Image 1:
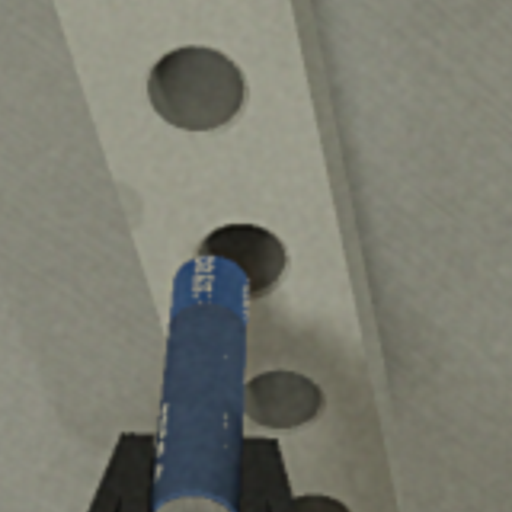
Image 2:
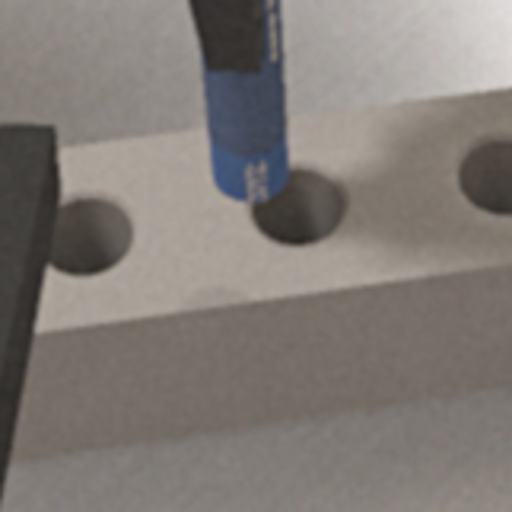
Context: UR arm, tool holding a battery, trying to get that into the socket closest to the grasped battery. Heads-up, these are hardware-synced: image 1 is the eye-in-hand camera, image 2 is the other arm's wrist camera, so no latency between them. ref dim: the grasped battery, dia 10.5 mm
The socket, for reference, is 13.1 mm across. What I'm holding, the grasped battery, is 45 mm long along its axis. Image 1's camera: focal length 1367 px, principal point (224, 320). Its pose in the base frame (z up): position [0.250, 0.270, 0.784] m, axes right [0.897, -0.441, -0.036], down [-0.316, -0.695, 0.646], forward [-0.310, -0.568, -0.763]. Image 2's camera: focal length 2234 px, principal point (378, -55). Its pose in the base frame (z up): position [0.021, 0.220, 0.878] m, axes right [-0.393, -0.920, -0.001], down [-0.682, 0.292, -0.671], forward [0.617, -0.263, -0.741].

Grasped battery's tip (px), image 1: (210, 284)
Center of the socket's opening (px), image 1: (241, 262)
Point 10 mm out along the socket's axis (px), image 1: (239, 305)
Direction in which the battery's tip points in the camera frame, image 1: [0.04, -0.65, 0.76]
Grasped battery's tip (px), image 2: (250, 172)
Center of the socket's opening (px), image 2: (297, 203)
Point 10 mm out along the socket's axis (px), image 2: (295, 160)
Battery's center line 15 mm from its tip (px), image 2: (245, 102)
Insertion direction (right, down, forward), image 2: [0.00, 0.67, 0.74]
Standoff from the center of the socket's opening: 12.3 mm
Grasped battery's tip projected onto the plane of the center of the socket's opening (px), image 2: (254, 225)
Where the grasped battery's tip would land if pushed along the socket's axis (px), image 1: (214, 231)
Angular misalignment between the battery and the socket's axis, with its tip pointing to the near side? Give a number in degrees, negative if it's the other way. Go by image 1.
0
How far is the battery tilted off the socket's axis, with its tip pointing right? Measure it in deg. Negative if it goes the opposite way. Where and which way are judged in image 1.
0
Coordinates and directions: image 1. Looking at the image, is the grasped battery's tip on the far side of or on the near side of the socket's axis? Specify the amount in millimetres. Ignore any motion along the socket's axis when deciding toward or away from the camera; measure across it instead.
5.4 mm to the near side
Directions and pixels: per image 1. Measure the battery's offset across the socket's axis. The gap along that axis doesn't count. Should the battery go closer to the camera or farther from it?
Farther
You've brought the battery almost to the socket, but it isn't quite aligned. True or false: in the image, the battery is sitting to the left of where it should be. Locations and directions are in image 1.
True
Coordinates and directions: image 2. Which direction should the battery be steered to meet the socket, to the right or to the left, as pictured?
It should be steered to the right.
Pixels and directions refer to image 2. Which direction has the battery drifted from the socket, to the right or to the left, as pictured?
It has drifted to the left.
